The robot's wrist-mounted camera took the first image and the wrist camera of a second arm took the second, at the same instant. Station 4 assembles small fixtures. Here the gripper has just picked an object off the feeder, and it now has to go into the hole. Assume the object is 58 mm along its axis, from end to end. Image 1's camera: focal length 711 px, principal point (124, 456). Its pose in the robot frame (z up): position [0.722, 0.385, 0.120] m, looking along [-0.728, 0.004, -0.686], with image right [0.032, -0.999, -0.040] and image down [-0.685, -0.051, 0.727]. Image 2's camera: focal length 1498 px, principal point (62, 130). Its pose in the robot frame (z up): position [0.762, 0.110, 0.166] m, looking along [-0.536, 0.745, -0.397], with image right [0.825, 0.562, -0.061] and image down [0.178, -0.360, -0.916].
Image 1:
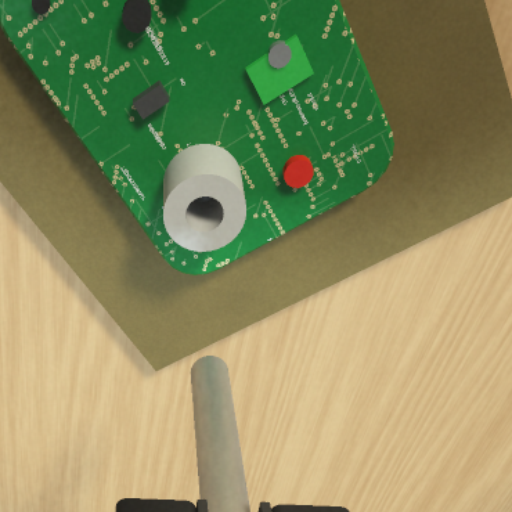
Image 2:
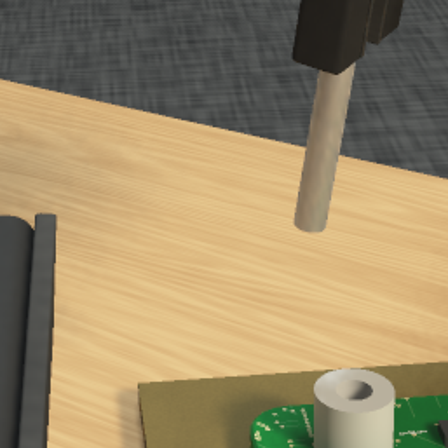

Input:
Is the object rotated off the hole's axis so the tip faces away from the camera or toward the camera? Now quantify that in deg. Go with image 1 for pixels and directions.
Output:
away, 9 degrees
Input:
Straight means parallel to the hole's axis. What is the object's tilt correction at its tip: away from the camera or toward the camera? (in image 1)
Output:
The tip needs 9° toward the camera.
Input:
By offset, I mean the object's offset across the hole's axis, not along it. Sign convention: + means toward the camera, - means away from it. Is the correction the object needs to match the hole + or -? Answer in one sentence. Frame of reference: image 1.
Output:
The correction is +.
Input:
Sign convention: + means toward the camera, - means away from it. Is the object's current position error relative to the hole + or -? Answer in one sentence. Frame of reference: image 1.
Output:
The error is -.
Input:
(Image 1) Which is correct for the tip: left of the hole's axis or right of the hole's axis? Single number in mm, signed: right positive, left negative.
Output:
-1.2
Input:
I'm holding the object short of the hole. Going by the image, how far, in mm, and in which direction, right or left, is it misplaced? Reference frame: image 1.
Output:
1.2 mm, left
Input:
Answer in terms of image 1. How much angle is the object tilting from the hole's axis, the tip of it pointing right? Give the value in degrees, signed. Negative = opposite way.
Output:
-2
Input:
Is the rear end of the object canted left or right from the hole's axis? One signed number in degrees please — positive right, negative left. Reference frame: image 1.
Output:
2
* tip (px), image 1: (209, 372)
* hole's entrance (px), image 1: (204, 214)
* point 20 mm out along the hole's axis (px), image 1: (208, 266)
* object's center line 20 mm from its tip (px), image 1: (216, 435)
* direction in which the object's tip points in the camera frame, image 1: [0.03, -0.61, 0.79]
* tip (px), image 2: (309, 224)
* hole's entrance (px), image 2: (354, 390)
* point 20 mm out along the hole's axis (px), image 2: (355, 311)
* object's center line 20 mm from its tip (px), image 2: (324, 142)
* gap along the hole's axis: 38.7 mm
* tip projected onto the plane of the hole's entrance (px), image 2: (308, 378)
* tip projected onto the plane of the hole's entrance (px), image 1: (201, 259)
